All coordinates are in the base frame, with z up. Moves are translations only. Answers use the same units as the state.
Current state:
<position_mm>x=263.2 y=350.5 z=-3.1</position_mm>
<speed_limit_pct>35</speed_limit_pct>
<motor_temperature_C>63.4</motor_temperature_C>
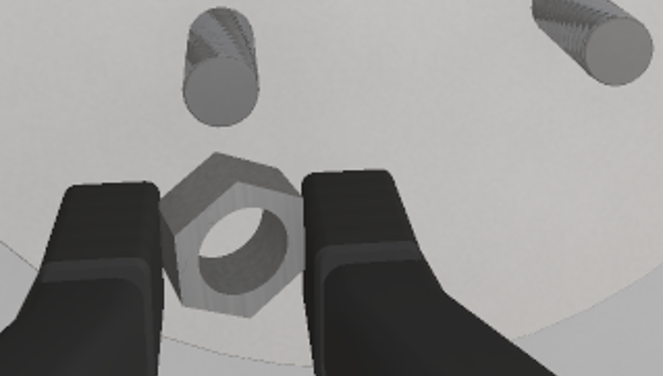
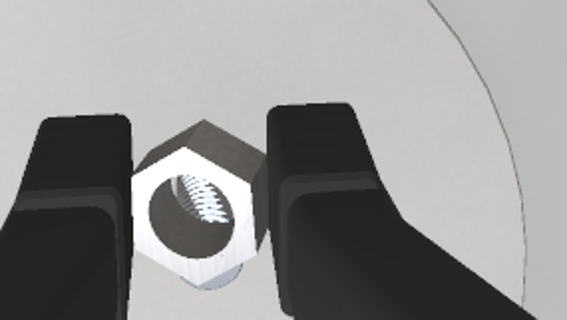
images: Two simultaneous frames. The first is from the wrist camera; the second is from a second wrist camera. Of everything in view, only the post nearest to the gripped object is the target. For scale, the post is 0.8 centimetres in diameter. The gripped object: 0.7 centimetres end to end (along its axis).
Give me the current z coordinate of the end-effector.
-3.1 mm
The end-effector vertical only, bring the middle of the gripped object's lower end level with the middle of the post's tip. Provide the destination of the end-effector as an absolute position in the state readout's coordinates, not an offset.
x=263.2 y=350.5 z=-6.9
